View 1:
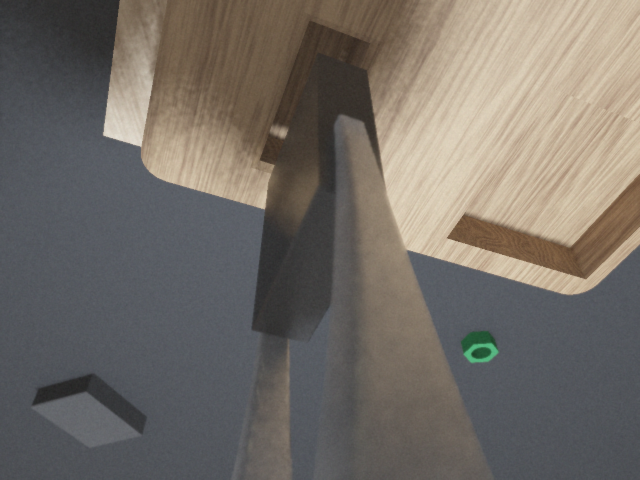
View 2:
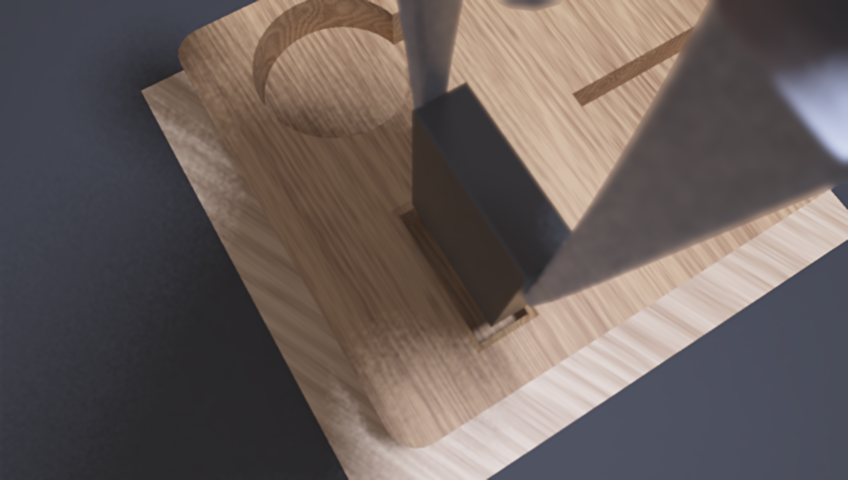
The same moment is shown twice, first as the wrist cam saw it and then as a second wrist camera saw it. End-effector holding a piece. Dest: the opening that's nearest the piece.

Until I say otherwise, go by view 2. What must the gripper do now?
It's lined up and straight, so guide it straight in.
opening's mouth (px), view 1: x=310, y=110
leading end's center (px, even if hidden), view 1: x=313, y=129
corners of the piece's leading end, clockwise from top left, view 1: x=319, y=54, x=364, y=70, x=309, y=191, x=270, y=180
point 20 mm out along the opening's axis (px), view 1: x=309, y=149
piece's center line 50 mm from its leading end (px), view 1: x=312, y=262
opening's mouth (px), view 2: x=462, y=262
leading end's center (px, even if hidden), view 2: x=469, y=253
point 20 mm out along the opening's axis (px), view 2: x=468, y=241
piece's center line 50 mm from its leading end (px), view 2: x=492, y=183
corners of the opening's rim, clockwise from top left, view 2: x=398, y=213, x=446, y=187, x=529, y=312, x=480, y=343
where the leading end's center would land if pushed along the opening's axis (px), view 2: x=467, y=261
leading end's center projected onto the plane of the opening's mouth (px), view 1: x=313, y=113
